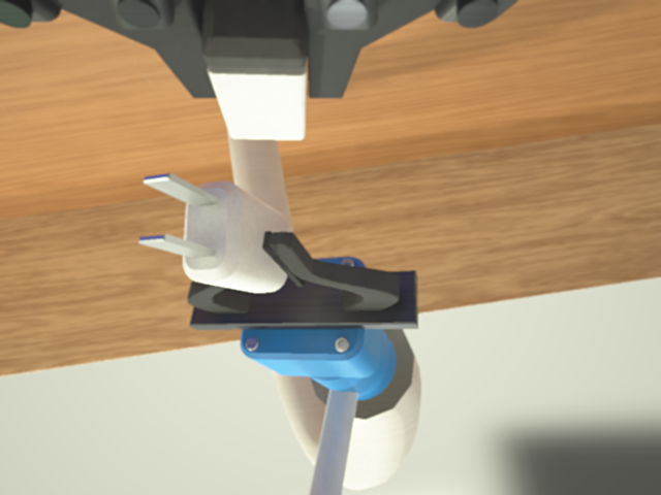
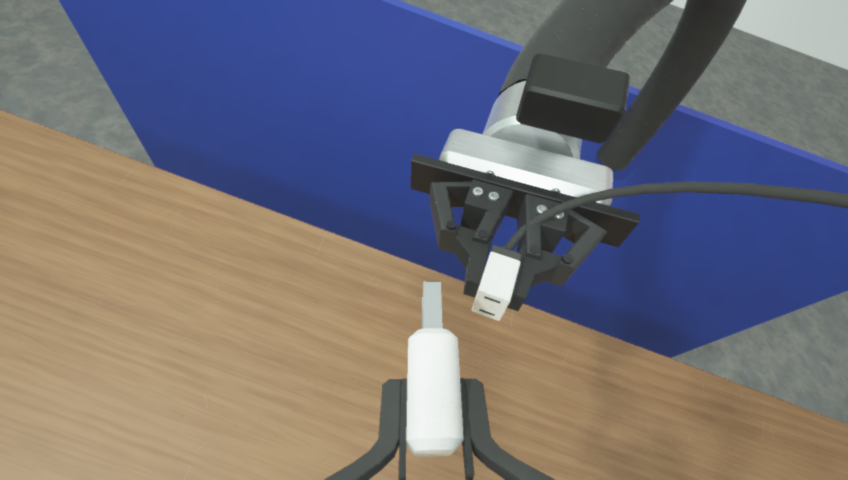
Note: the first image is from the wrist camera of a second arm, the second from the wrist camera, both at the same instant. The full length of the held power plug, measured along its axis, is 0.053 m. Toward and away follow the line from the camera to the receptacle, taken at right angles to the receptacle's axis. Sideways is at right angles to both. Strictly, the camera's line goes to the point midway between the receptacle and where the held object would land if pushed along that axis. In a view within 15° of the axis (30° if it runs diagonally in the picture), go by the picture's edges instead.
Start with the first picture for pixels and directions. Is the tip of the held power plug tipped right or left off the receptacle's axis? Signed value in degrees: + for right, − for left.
-19
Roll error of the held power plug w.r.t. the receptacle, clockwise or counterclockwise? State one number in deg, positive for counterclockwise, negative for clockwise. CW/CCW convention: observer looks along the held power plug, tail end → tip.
0
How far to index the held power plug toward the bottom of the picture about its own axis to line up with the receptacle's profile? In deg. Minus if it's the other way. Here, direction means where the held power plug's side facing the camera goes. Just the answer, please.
0
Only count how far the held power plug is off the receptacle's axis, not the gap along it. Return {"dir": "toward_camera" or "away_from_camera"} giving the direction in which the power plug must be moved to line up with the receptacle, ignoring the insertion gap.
{"dir": "away_from_camera"}
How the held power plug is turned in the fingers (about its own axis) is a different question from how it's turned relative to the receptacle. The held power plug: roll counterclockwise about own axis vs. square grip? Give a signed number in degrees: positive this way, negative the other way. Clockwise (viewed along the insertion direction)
0
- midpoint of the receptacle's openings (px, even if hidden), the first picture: [269, 87]
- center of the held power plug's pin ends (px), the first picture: [153, 207]
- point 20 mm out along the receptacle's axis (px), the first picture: [275, 136]
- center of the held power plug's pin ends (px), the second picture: [430, 289]
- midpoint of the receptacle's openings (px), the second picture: [489, 306]
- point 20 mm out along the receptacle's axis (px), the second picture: [476, 350]
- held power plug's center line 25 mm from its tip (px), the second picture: [432, 357]
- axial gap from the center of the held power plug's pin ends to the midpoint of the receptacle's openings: 12 mm
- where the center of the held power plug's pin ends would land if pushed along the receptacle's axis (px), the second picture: [441, 264]
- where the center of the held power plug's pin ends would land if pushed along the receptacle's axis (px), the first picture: [130, 187]
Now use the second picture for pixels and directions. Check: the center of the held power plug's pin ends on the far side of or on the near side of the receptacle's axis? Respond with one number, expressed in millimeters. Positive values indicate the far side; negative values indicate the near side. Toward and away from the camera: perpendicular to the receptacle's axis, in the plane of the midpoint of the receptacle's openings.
-19
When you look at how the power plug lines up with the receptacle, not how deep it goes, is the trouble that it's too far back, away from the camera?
No
